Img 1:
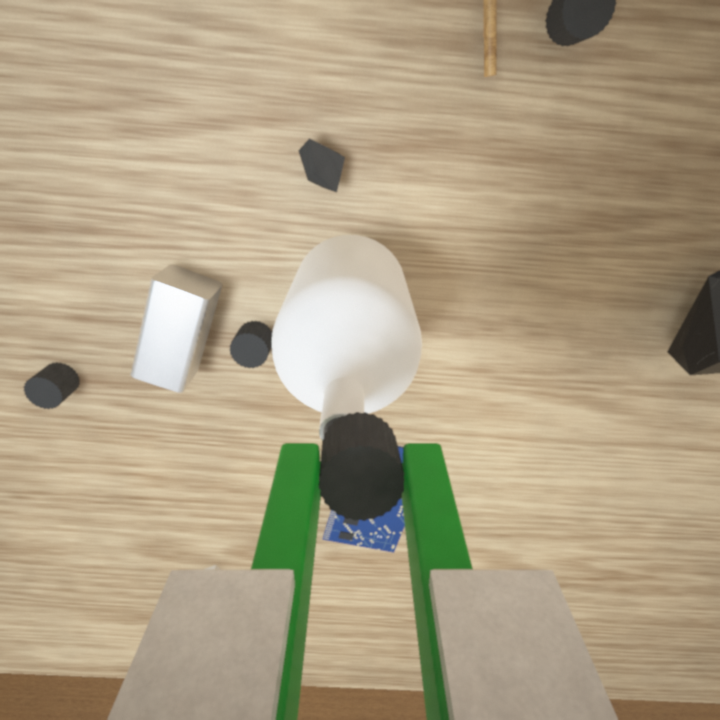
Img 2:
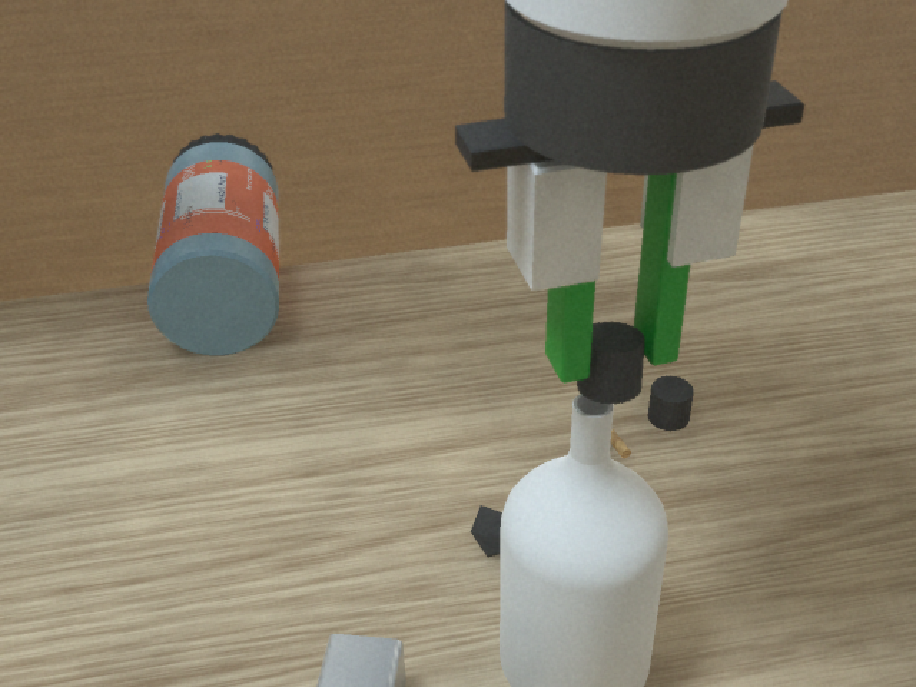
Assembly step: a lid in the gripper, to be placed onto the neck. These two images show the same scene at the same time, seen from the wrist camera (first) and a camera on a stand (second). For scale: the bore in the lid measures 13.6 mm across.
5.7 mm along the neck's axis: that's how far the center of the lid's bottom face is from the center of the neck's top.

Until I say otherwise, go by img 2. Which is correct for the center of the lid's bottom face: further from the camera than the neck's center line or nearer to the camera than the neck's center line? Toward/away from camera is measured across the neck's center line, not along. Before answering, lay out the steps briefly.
Img 2: leading end at x=609, y=387, neck at x=593, y=404
Img 1: leading end at x=359, y=446, neck at x=341, y=432
Let g be the gap along the axis, d the offset away from img 2's camera, and s the offset to the right in img 2
s ≈ 4.4 mm
In img 2 it looks 5.5 mm out along the axis: 0.76 g + 0.65 d - 0.01 s = 5.5
In img 1 it looks 3.2 mm out along the axis: 0.58 g - 0.76 d + 0.28 s = 3.2
Solving: g = 5.8 mm, d = 1.8 mm
Final answer: Further
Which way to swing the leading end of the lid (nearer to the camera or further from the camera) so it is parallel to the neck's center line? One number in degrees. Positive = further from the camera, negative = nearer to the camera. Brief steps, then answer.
If it were straight, the lid would be seen about 51° from end-on
It's seen about 59° from end-on
Its back end leans 59 - 51 = 8° further from the camera, so its leading end points nearer to the camera
Final answer: 8
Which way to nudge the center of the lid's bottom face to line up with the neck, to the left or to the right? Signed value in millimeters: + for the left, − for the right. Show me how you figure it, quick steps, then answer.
Leading end at x=609, y=387, neck at x=593, y=404
Gap along the axis ≈ 5.7 mm
Pushed straight on, it lands at x=607, y=401
Its miss has a component of 14.3 px to the right
Scale that way ≈ 3.29 px/mm
Offset = 14.3 / 3.29 = 4.3 mm
Final answer: 4.3
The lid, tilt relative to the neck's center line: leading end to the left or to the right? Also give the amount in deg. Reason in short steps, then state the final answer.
Leading end at x=609, y=387
10 mm back along its center line: x=610, y=358
If it were straight, that would be at x=611, y=361
The difference has a component of 0.9 px to the left
At about 3.38 px/mm, that's 0.9 / 3.38 = 0.3 mm
Its back end leans asin(0.3 / 10) = 2° that way, so its leading end points to the right
Final answer: Right, 2 deg
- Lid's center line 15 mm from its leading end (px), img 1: x=361, y=478
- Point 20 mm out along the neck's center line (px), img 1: x=338, y=483
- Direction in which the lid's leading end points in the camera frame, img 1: [-0.04, -0.31, 0.95]
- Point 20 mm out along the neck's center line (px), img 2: x=597, y=352
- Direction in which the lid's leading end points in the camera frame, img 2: [0.02, 0.87, 0.49]
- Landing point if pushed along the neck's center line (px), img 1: x=359, y=433
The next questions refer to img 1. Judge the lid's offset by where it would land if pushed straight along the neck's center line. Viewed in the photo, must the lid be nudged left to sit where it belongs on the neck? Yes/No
Yes
